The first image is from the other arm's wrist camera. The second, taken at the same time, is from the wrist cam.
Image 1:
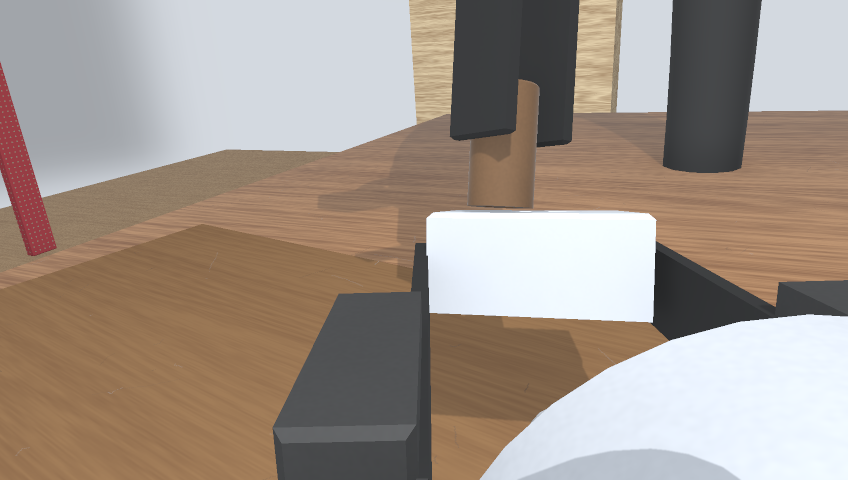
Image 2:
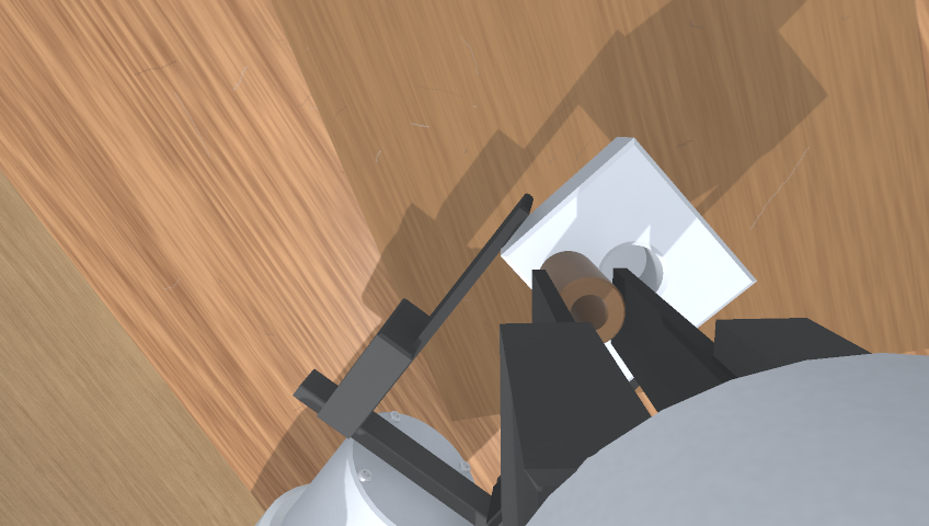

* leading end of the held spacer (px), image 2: [567, 280]
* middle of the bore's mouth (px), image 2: [633, 276]
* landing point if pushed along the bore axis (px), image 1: [499, 212]
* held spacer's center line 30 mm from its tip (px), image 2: [589, 313]
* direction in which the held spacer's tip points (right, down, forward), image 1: [-0.05, 1.00, 0.04]

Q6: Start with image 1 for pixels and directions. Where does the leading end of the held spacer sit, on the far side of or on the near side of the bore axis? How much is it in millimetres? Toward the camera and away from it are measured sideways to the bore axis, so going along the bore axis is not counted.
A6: near side, 14 mm

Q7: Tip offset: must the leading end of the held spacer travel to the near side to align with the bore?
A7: no

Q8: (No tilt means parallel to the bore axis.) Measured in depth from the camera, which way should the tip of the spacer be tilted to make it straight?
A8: Away from the camera
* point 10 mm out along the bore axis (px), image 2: [641, 285]
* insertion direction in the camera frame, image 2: [0.06, -0.22, 0.97]
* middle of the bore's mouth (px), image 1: [544, 211]

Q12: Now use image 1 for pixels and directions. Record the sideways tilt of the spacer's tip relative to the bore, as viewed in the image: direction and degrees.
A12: Left, 2°

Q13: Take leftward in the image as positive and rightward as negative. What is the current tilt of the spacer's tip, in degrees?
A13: 2°
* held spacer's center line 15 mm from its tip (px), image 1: [502, 147]
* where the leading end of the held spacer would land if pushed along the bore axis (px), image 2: [566, 279]
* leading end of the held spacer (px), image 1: [499, 207]
